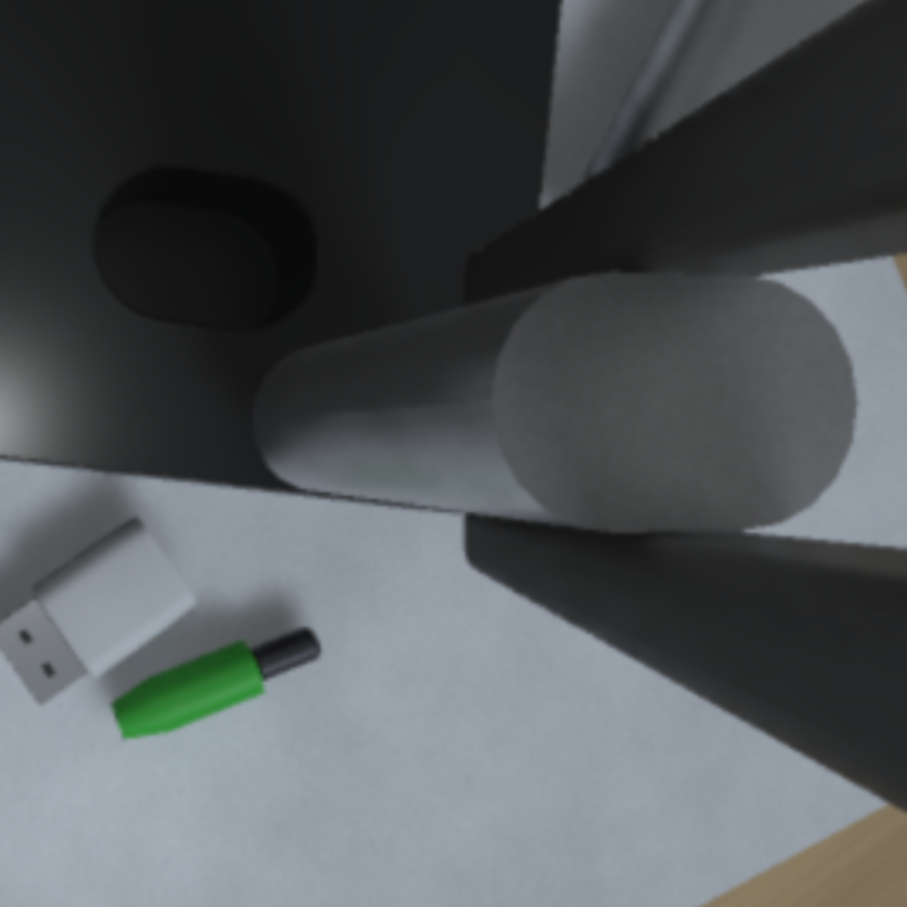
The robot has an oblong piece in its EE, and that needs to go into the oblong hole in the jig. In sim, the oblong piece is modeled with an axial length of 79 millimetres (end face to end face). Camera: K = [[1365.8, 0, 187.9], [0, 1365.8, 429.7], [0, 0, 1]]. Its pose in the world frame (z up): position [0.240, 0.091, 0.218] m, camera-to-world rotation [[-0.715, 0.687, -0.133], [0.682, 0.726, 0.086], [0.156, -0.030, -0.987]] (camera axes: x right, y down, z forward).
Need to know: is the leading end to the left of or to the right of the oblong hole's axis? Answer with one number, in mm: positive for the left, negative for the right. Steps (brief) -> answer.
Leading end at [360, 419], oblong hole at [209, 246]
Gap along the axis ≈ 10.4 mm
Pushed straight in, it lands at [339, 422]
Its miss has a component of 130.1 px to the right
Scale that way ≈ 7.13 px/mm
Offset = 130.1 / 7.13 = 18.2 mm
Final answer: -18.2
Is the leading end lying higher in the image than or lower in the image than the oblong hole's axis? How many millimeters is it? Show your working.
Leading end at [360, 419], oblong hole at [209, 246]
Gap along the axis ≈ 10.4 mm
Pushed straight in, it lands at [339, 422]
Its miss has a component of 173.2 px toward the bottom of the picture
Scale that way ≈ 7.27 px/mm
Offset = 173.2 / 7.27 = 23.8 mm
Final answer: 23.8 mm lower
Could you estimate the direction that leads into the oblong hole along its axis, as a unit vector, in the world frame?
[0.00, 0.00, -1.00]
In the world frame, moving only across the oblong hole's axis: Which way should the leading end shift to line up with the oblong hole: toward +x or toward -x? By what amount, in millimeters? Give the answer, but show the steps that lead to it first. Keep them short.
Move to the right ≈ -18.3 mm, along [-0.72, 0.69, 0.00]
Move toward the bottom of the picture ≈ -23.8 mm, along [0.69, 0.72, 0.00]
x: -18.3 × -0.72 + -23.8 × 0.69 = -3.2 mm
Final answer: 3.2 mm -x
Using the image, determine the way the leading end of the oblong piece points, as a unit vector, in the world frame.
[0.00, -0.03, -1.00]
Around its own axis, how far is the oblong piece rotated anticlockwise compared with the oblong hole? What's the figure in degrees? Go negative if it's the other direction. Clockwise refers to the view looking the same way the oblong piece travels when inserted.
7
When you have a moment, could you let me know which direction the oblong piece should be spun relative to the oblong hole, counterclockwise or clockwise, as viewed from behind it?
Clockwise
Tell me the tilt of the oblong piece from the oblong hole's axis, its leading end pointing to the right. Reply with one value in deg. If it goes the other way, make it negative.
-1
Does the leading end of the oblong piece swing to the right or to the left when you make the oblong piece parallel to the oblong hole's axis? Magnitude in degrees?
1° right
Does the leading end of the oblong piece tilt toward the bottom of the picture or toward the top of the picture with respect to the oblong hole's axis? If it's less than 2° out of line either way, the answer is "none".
none
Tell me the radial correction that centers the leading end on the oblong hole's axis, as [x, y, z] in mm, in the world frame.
[-3.2, -29.8, 0.0]
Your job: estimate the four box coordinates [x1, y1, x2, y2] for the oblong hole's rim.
[96, 165, 318, 327]
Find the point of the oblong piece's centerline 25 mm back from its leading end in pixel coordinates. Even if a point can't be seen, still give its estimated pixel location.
[425, 415]
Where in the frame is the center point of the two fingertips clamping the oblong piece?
[484, 411]
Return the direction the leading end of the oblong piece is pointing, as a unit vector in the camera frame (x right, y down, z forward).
[-0.17, 0.01, 0.99]
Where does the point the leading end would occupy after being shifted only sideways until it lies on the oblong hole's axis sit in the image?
[222, 233]
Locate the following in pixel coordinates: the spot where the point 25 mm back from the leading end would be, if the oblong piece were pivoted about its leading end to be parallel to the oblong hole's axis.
[422, 410]
